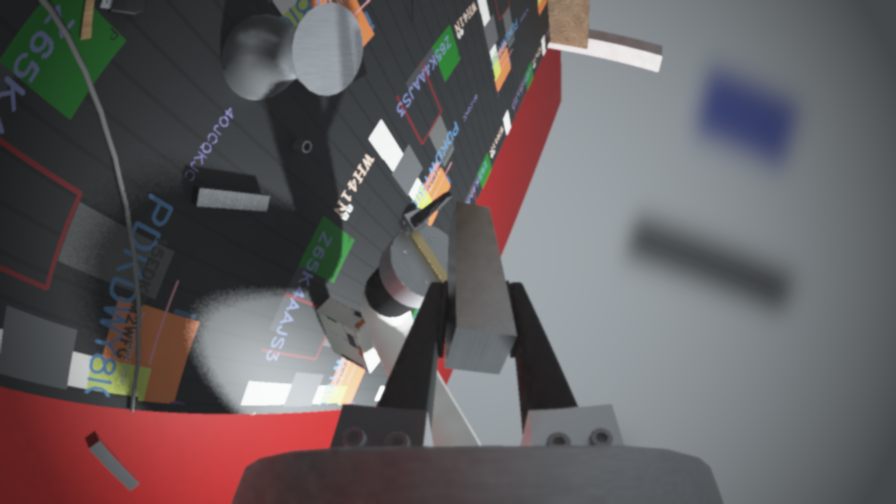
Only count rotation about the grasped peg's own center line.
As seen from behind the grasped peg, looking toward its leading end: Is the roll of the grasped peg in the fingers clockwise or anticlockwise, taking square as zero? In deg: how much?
13° clockwise
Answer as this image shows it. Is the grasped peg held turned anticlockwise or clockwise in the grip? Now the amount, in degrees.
13° clockwise
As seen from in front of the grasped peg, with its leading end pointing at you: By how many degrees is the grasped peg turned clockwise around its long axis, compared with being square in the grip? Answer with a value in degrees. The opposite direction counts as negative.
-13
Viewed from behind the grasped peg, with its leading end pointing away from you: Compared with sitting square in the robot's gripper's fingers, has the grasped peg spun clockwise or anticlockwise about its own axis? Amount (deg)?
13° clockwise
